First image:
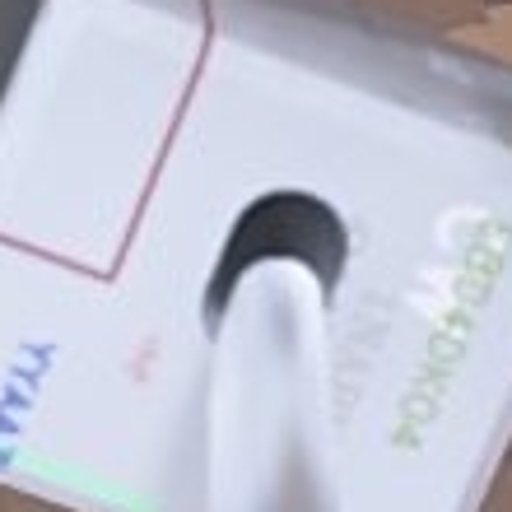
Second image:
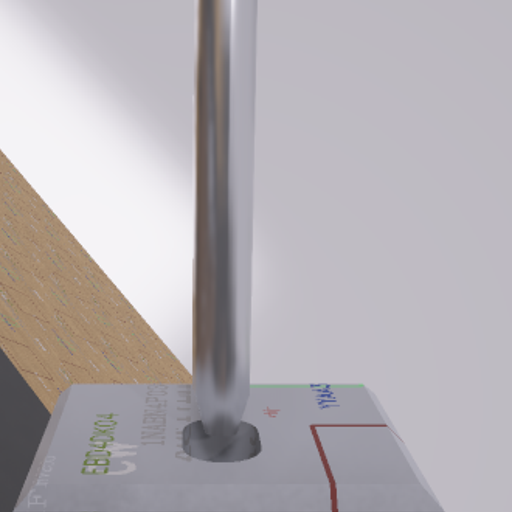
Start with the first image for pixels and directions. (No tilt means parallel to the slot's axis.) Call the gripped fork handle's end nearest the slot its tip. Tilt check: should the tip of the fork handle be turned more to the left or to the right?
left

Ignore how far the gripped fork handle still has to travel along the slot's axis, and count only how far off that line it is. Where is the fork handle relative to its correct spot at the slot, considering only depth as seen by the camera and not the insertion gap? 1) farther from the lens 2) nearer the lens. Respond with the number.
1

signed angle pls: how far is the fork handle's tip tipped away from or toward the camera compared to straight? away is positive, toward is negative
-4°

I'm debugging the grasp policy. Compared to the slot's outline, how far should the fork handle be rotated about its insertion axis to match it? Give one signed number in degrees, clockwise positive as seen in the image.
4°

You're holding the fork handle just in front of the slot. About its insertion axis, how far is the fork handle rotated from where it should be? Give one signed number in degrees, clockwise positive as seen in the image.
-4°

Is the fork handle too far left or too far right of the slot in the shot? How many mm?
Left, 0.9 mm

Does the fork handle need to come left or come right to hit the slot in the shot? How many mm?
Right, 0.9 mm

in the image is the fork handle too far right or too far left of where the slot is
too far left
